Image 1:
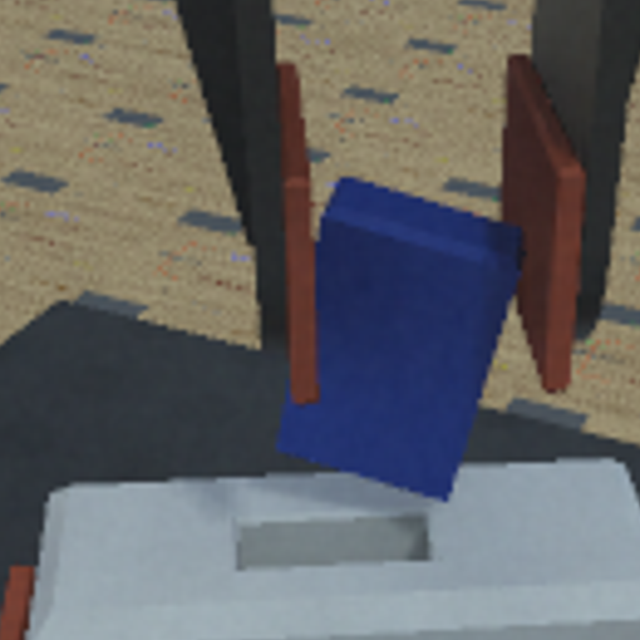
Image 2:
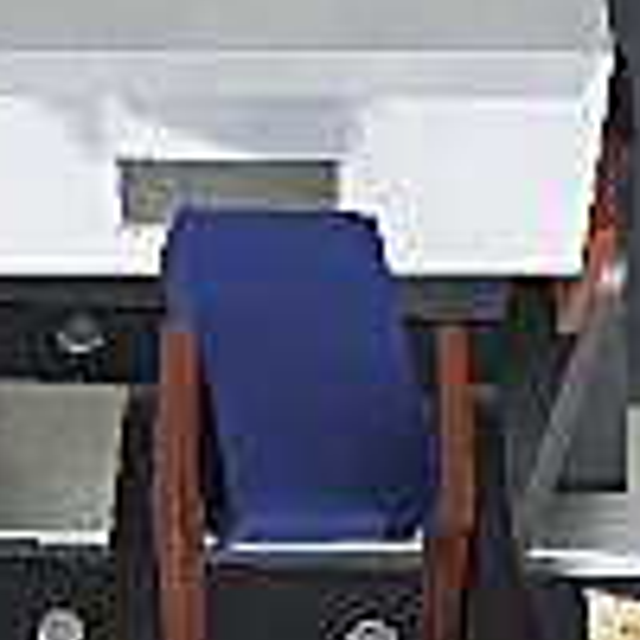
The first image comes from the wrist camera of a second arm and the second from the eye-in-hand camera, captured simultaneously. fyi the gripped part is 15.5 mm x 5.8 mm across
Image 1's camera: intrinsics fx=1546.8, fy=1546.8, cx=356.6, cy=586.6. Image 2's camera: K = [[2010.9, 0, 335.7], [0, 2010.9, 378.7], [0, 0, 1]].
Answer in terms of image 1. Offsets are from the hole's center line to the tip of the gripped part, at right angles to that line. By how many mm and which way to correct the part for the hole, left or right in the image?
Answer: 3.1 mm left

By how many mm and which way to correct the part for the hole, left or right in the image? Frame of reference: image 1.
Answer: 3.1 mm left

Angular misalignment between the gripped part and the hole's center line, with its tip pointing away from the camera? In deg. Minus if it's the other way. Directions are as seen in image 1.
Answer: 10

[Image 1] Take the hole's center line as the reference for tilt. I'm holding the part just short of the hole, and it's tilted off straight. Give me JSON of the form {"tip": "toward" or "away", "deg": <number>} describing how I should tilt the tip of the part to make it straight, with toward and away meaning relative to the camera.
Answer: {"tip": "toward", "deg": 10}

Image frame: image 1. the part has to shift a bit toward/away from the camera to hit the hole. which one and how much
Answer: toward, 3.0 mm

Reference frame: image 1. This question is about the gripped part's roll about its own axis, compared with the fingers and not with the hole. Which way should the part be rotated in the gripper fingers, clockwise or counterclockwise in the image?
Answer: Counterclockwise

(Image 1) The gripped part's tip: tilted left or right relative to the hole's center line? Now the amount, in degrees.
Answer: 11° left

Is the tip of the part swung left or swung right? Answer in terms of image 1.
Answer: It's swung left.

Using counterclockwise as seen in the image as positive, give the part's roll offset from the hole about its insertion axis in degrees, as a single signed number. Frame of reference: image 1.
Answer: -17

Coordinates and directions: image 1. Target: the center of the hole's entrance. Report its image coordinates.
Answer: [334, 537]

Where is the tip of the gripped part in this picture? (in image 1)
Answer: [367, 461]

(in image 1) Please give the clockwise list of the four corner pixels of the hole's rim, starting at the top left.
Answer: [238, 519], [424, 509], [433, 556], [239, 566]

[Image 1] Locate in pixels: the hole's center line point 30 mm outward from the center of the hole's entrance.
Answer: [324, 217]

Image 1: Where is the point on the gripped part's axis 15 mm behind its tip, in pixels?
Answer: [402, 325]

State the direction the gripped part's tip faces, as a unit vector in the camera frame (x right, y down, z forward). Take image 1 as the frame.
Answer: [-0.18, 0.67, 0.72]

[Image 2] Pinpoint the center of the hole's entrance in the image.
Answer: [226, 197]

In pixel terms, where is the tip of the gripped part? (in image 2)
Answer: [266, 226]

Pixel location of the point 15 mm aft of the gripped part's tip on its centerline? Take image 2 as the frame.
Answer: [301, 398]

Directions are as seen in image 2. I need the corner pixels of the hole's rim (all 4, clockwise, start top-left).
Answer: [115, 163], [335, 164], [334, 229], [122, 228]

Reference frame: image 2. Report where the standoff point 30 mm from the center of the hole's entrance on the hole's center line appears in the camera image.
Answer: [212, 507]

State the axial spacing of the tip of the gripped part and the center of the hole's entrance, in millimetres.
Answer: 5.9

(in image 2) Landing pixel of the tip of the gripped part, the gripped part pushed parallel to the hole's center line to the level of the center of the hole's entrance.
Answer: [268, 171]

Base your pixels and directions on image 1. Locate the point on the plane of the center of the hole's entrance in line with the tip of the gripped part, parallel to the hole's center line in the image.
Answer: [368, 517]
